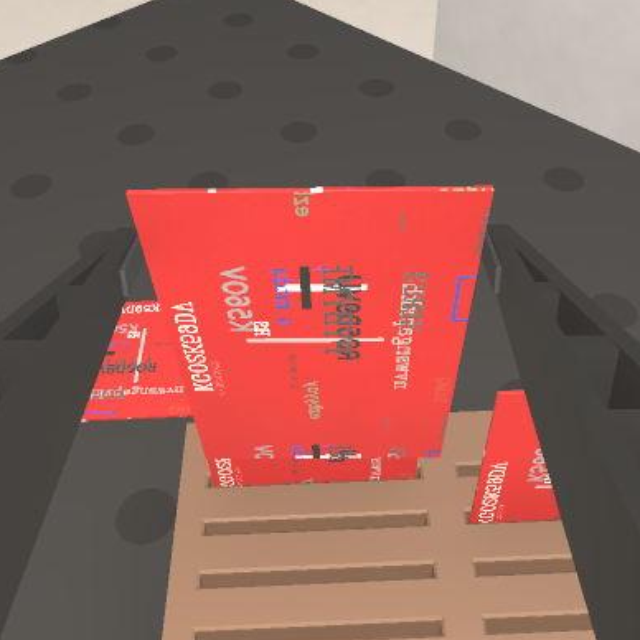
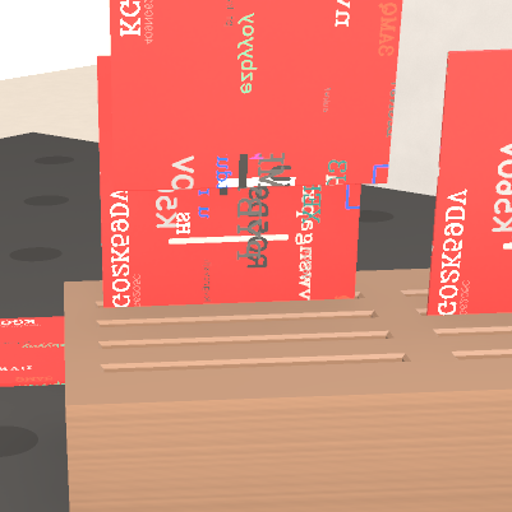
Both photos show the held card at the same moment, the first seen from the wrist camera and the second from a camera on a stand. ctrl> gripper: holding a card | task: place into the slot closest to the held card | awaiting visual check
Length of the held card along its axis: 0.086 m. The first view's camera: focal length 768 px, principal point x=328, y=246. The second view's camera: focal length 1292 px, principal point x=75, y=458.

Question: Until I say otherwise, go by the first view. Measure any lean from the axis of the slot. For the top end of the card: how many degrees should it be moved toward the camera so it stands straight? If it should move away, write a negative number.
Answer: -5.7°

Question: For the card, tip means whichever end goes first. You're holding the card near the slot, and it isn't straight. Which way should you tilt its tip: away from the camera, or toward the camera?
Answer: toward

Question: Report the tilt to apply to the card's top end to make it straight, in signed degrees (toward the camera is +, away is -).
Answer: -5.7°

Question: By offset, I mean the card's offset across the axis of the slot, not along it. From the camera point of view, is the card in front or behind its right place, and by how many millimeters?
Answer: Behind, 1.9 mm

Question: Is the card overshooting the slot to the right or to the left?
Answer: right

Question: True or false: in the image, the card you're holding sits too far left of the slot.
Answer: False

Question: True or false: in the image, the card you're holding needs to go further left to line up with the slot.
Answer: True

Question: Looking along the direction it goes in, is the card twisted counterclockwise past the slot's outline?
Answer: No.

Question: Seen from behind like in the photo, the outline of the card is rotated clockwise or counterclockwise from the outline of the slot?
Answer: clockwise

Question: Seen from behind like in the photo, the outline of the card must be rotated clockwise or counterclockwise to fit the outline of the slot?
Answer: counterclockwise
